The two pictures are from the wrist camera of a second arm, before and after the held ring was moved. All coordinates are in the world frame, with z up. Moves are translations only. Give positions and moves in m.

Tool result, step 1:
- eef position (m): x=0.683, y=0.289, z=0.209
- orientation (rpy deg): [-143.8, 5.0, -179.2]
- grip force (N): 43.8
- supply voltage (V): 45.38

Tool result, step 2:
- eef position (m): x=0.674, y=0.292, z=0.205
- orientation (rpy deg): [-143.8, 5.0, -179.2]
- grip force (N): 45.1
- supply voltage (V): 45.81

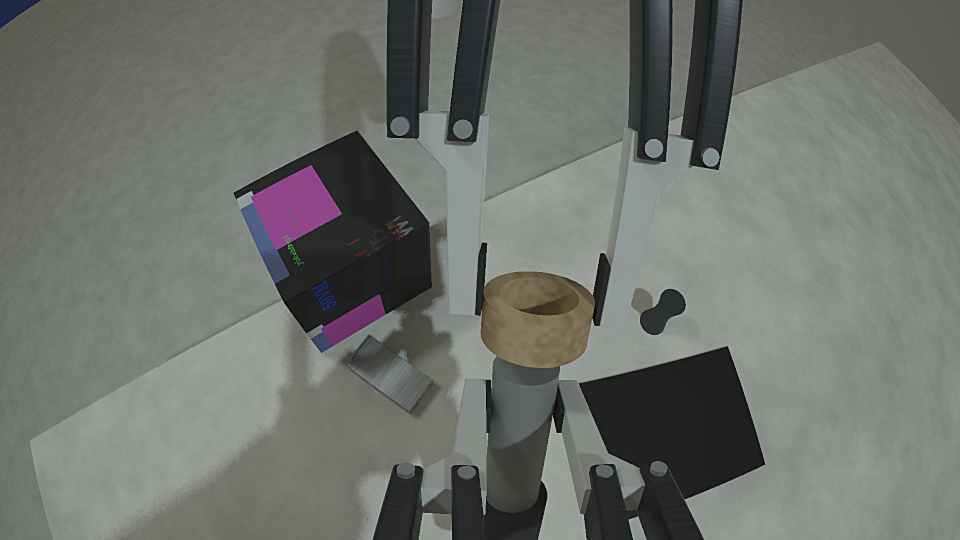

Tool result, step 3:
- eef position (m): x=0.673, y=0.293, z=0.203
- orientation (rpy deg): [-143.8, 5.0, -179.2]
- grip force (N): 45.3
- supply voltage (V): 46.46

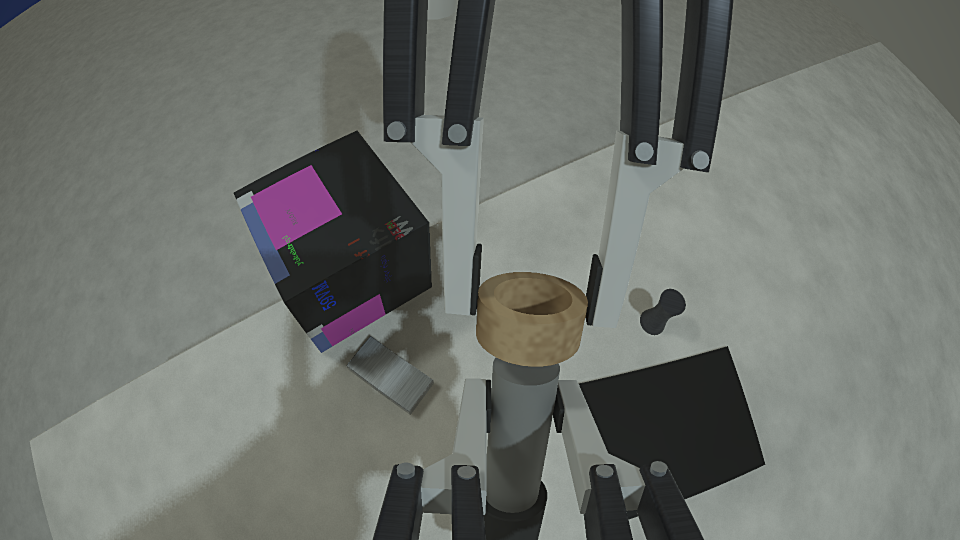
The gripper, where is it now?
x=0.673, y=0.293, z=0.203
